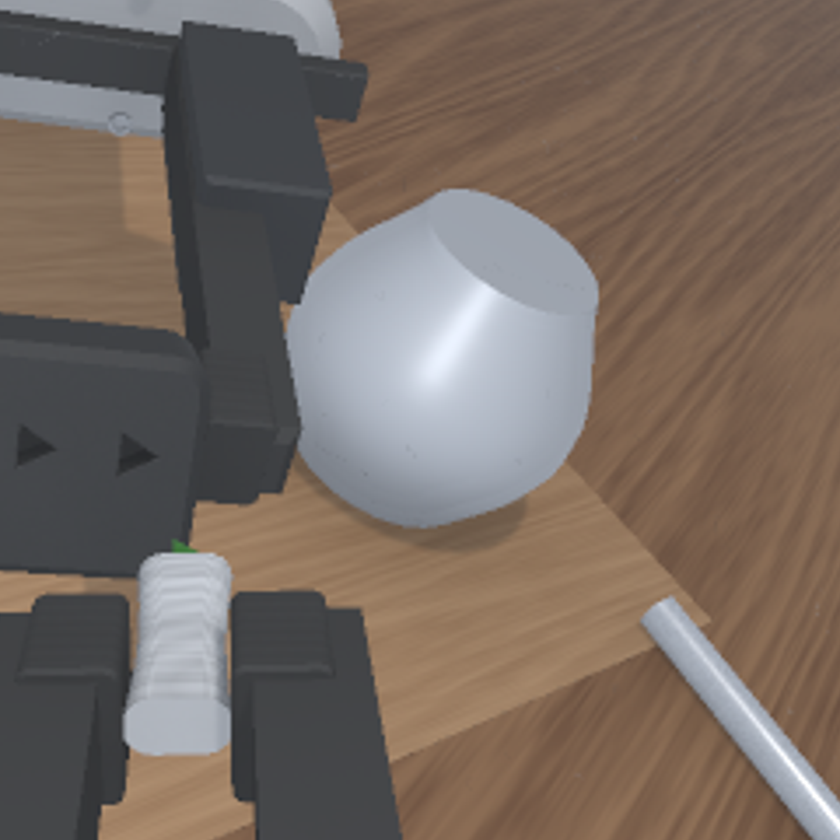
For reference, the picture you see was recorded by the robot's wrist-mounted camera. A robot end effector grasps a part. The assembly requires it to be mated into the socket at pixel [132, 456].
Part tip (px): (186, 557)
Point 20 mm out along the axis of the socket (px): (149, 511)
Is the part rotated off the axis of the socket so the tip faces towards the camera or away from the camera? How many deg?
Towards, 0.7°
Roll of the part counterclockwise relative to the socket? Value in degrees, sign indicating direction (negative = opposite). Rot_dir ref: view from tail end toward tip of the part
9.3
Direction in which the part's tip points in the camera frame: [-0.02, -0.37, 0.93]
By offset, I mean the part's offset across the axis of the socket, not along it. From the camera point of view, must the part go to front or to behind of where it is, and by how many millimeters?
To front, 8 mm
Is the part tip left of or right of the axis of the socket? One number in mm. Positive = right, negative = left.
3
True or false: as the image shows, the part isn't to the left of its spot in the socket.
True
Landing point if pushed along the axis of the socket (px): (167, 502)
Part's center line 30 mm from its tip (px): (179, 684)
